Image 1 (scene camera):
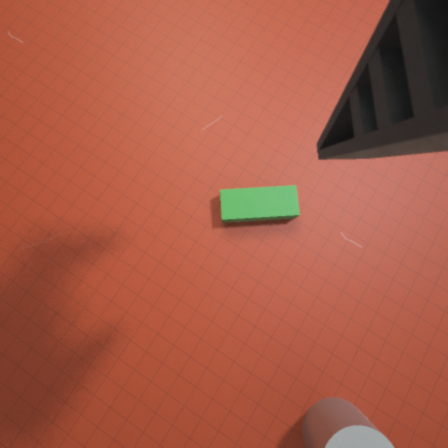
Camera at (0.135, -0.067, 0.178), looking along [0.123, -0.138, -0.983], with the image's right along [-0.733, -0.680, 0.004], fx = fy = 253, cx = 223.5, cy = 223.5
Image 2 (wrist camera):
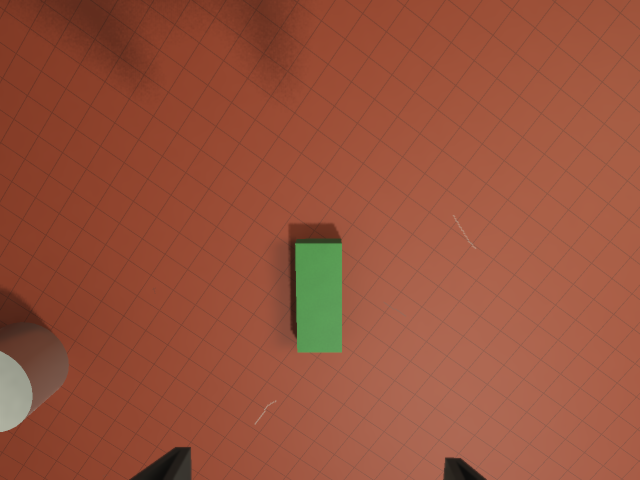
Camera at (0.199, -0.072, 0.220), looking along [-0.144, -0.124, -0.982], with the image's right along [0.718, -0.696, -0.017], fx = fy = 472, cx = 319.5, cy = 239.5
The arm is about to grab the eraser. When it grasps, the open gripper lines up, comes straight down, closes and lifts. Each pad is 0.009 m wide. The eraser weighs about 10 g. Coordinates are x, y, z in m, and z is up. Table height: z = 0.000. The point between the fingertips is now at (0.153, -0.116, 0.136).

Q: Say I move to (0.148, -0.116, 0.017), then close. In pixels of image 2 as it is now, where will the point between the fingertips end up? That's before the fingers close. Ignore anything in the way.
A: (313, 301)

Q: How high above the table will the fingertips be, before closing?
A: 0.017 m

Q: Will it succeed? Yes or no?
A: No

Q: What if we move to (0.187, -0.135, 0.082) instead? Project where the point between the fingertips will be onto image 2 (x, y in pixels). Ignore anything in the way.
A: (441, 327)

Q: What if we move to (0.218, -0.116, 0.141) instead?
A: (587, 260)

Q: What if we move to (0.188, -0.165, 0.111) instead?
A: (550, 448)

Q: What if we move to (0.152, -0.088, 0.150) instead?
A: (191, 422)

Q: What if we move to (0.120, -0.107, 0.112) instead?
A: (203, 463)
